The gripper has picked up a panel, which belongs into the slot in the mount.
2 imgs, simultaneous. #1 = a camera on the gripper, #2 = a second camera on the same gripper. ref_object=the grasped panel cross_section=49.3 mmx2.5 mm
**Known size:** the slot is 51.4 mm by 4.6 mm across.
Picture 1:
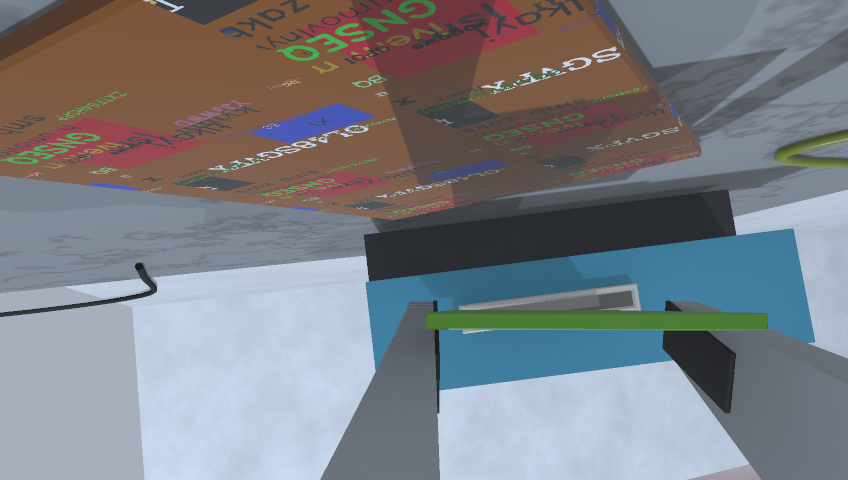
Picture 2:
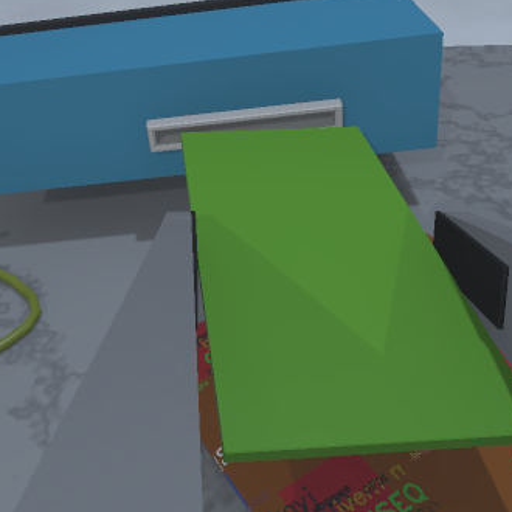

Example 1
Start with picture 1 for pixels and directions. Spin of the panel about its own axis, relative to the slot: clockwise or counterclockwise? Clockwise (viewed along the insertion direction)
clockwise

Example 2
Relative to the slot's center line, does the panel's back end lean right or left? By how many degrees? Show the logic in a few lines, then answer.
Tip at [532, 314]
50 mm back along its center line: [552, 316]
If it were straight, that would be at [569, 316]
The difference has a component of 16.0 px left
At about 4.52 px/mm, that's 16.0 / 4.52 = 3.5 mm
Its back end leans asin(3.5 / 50) = 4° that way, so its tip points right
=> 4 deg left

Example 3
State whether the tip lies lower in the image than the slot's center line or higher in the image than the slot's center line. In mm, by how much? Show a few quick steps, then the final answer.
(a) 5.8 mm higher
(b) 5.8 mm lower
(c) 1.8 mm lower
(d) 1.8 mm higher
Tip at [532, 314], slot at [550, 308]
Gap along the axis ≈ 5.3 mm
Pushed straight in, it lands at [529, 314]
Its miss has a component of 5.8 px down in the image
Scale that way ≈ 3.28 px/mm
Offset = 5.8 / 3.28 = 1.8 mm
=> c

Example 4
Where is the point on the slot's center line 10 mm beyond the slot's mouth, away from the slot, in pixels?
[556, 308]

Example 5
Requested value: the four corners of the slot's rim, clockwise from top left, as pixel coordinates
[466, 311], [631, 290], [634, 305], [468, 326]

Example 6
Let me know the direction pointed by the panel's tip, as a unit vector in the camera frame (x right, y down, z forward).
[0.07, 0.12, 0.99]

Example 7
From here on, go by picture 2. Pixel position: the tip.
[269, 133]

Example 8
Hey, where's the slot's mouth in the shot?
[244, 129]

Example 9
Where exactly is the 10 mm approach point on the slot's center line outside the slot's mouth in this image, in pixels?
[247, 147]

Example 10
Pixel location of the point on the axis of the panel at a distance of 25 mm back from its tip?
[288, 181]

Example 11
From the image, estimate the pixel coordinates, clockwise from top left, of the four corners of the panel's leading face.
[180, 132], [357, 126], [356, 134], [180, 140]

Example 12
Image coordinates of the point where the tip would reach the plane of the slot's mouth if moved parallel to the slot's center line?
[267, 124]

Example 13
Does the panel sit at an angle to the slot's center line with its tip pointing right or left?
left

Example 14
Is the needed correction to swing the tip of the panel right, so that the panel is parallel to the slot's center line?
yes

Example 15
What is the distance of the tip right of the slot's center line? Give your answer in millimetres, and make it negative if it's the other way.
6.6

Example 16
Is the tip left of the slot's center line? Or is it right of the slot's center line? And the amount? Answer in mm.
6.6 mm right
